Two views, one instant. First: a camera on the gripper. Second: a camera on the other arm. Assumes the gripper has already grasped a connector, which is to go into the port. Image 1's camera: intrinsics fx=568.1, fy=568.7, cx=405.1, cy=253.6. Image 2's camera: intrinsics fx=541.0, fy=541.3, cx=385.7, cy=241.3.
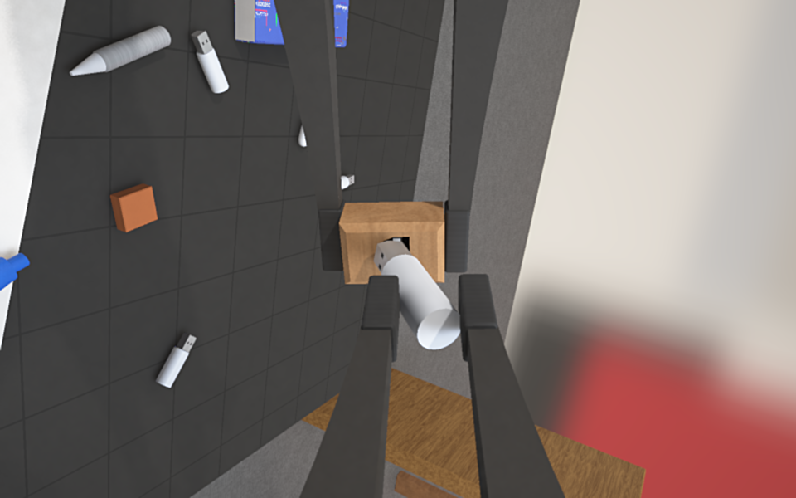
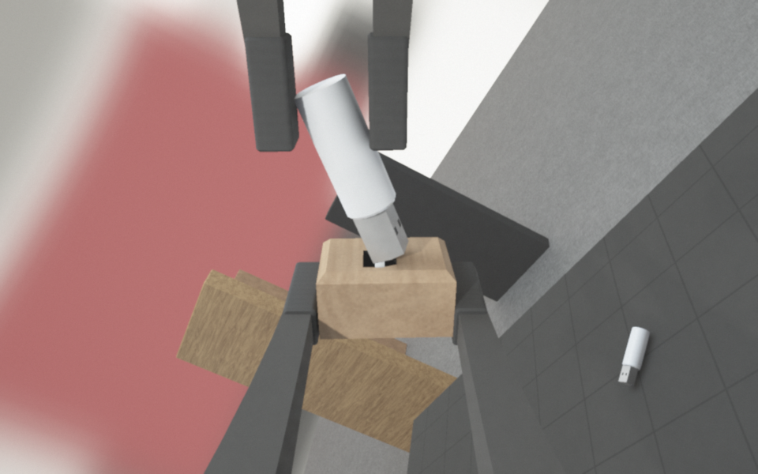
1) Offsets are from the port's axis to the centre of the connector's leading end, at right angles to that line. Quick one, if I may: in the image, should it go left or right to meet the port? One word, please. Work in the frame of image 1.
right

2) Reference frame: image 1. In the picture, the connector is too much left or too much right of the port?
Too much left

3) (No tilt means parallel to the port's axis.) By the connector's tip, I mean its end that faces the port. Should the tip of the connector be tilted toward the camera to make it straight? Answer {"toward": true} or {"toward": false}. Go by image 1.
{"toward": true}

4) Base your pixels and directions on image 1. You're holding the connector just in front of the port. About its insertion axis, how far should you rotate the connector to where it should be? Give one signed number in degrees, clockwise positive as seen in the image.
-15°

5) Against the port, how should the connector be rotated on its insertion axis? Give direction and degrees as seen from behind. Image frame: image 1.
Anticlockwise 15°

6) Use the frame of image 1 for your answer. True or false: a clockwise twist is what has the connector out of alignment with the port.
True

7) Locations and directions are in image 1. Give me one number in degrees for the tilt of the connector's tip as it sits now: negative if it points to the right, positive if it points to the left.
+21°
